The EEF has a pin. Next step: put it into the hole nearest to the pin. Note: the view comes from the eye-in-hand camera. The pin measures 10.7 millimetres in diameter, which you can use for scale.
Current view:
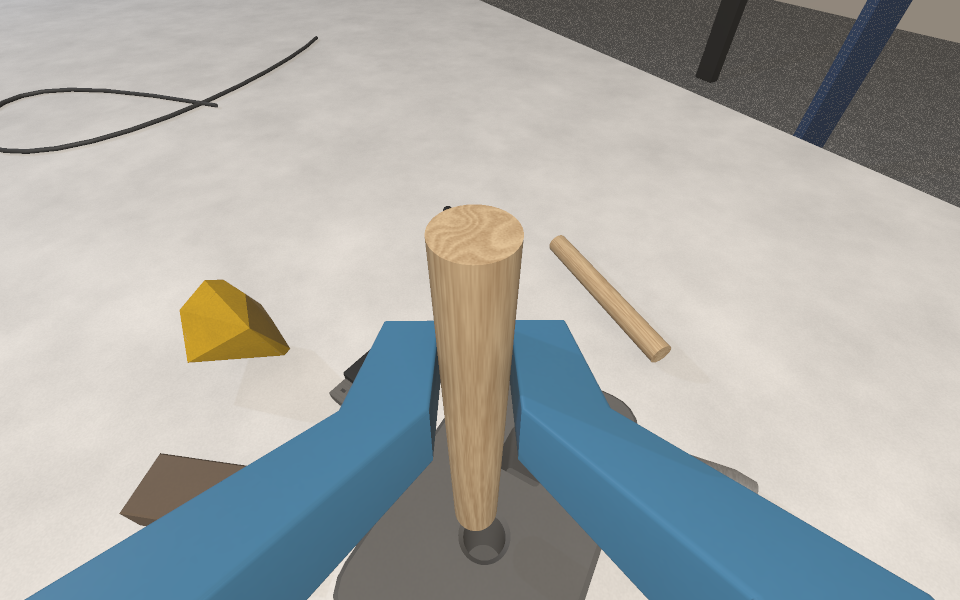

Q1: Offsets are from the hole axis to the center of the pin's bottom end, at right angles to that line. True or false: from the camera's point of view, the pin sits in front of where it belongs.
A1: False

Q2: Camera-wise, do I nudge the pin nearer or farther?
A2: nearer

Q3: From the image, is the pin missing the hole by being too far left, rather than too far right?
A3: Yes

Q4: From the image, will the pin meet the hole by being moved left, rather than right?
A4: No
